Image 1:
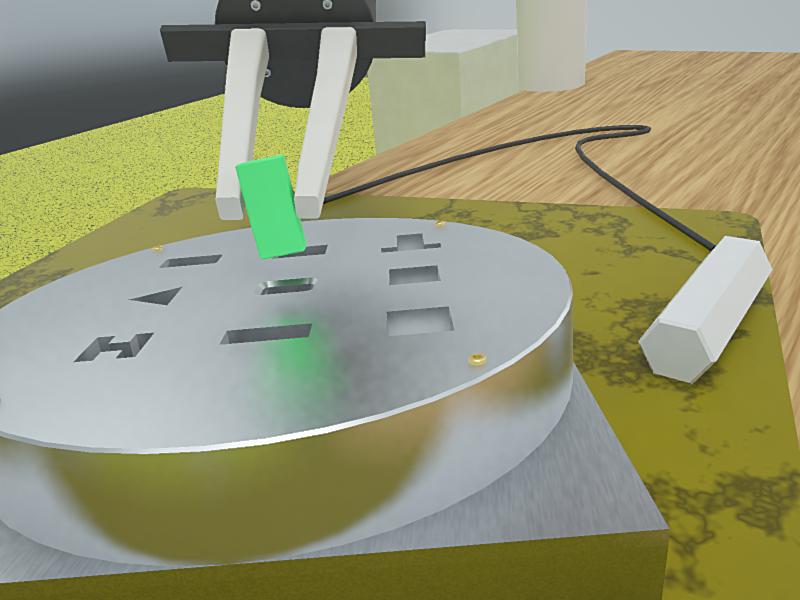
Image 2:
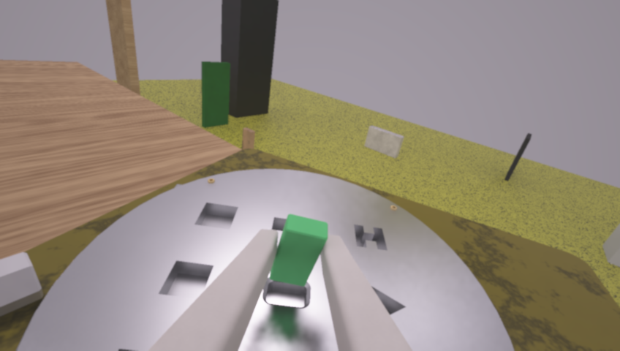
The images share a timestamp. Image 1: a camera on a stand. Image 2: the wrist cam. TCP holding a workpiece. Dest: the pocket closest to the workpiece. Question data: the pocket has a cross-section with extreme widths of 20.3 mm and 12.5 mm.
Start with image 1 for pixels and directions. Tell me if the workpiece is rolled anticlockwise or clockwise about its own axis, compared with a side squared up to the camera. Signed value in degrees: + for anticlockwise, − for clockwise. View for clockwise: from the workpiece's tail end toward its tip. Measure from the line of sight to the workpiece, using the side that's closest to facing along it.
-12

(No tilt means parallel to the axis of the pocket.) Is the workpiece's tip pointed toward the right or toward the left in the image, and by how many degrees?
Toward the right, 6°

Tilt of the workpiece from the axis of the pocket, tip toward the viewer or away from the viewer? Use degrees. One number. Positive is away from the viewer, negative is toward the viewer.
-5

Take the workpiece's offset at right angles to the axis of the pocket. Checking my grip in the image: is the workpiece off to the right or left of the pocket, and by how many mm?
Right, 1.0 mm

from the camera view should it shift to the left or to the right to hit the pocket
to the left
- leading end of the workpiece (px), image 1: (284, 253)
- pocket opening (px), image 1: (286, 285)
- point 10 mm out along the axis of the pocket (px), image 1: (282, 261)
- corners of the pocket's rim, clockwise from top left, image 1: (263, 283), (313, 278), (310, 289), (257, 293)
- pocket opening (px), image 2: (287, 291)
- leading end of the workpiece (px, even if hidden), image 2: (288, 274)
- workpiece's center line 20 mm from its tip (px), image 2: (298, 249)
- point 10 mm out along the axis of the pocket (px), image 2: (289, 279)
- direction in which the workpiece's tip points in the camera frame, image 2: [-0.27, 0.76, 0.59]
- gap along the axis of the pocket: 0.0133 m
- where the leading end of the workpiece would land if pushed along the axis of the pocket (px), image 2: (285, 291)
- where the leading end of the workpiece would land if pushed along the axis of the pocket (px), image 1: (288, 285)
